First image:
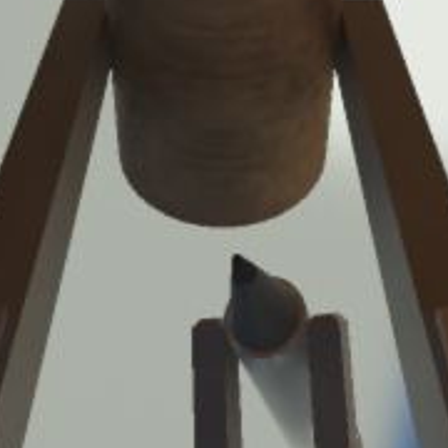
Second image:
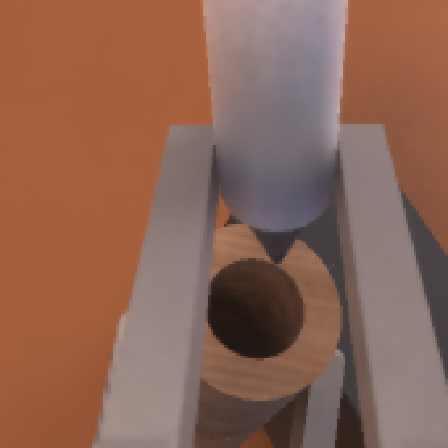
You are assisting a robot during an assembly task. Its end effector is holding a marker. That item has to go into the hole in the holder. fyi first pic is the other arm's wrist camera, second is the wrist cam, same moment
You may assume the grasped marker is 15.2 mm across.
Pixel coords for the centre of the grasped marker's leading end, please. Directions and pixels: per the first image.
[236, 257]

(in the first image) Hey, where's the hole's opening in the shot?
[222, 143]

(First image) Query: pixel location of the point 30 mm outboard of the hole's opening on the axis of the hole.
[221, 268]

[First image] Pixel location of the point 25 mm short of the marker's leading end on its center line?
[269, 326]

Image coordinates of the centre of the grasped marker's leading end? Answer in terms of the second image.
[277, 259]

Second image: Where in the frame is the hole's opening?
[255, 307]

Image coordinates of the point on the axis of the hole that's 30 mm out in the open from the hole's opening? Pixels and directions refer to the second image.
[300, 245]

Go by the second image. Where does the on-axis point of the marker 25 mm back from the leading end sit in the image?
[276, 163]

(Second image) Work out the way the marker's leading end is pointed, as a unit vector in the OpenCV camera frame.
[0.04, 0.64, 0.77]

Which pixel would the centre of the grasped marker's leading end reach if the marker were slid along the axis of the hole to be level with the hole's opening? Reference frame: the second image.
[241, 310]

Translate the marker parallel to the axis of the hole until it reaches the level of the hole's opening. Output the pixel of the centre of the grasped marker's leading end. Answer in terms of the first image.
[238, 148]

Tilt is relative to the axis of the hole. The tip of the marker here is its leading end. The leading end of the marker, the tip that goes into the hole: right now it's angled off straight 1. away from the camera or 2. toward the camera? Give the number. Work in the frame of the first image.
2

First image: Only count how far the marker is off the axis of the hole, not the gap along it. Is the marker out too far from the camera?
No

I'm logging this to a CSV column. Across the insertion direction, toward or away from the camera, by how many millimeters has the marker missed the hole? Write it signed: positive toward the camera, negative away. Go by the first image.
1.0

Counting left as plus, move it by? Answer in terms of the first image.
2.4 mm

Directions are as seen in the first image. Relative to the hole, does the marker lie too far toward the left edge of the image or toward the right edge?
It lies too far toward the right edge.

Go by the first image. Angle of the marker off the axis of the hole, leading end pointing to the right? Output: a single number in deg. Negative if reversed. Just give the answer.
-15

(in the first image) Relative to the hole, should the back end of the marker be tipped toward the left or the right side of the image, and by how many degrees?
Toward the left side, 15 degrees
